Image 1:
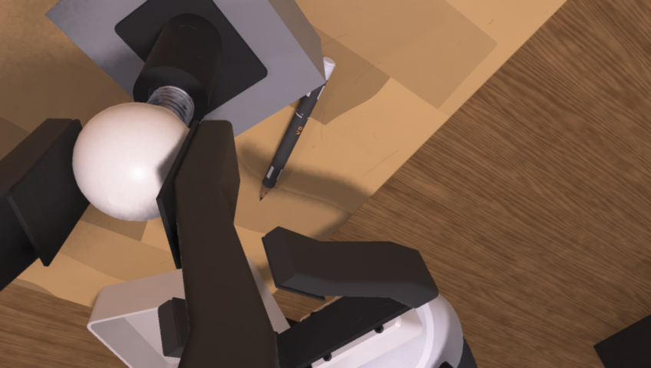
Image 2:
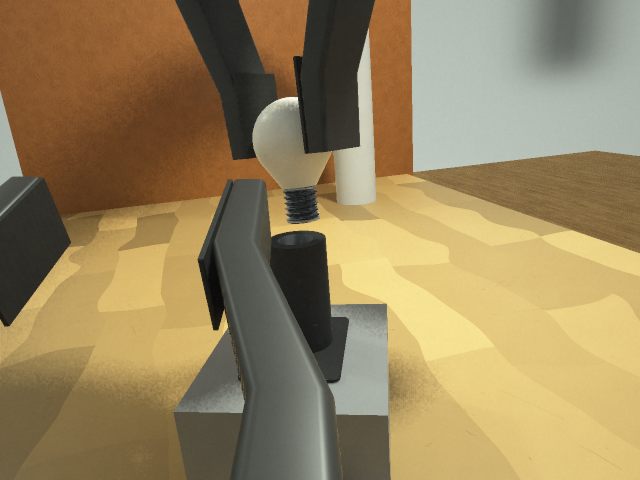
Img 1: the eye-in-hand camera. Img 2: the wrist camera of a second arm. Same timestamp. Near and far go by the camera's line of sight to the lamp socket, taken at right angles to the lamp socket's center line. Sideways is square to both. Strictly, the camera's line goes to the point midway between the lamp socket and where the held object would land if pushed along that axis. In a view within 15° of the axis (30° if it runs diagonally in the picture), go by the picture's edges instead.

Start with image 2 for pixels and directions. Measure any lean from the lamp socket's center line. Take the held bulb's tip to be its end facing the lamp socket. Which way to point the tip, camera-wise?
Away from the camera.

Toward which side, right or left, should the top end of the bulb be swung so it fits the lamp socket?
right

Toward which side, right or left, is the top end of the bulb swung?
left

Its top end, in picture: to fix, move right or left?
right

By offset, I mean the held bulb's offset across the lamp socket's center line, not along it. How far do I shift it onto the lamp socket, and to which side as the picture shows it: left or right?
3.8 mm to the left

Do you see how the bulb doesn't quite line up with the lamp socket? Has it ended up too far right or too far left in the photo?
It's ended up too far right.
